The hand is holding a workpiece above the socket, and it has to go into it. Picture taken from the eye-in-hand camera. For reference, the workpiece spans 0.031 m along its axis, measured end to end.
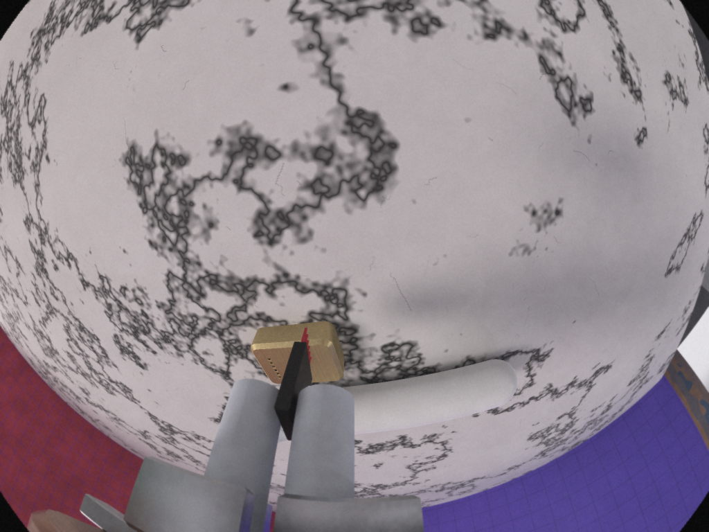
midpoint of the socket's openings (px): (274, 368)
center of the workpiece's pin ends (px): (308, 343)
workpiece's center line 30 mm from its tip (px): (288, 423)
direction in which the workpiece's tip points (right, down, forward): [0.03, -0.43, 0.90]
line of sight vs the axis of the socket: 55°

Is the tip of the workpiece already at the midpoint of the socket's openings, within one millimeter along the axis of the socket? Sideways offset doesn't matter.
no
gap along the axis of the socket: 9.7 mm
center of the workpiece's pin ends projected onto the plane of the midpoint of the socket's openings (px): (312, 323)

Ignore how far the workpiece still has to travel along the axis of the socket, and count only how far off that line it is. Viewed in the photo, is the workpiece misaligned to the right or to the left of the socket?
Right

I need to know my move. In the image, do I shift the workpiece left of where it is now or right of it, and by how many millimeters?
Left of it, 9.9 mm

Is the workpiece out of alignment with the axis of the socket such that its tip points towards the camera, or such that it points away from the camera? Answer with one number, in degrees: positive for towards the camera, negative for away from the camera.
-3

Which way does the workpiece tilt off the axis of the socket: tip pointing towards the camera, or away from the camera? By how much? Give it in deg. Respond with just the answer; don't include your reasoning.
away, 3°

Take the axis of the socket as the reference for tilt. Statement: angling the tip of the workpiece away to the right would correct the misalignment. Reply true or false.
false

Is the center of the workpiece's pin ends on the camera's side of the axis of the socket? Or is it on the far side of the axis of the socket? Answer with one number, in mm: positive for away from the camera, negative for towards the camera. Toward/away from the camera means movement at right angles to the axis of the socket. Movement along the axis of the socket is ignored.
-32.3

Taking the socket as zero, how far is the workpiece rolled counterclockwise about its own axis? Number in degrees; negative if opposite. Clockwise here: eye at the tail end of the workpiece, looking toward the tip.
-10

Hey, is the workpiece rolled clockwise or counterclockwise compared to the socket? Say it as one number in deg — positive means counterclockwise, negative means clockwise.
-10
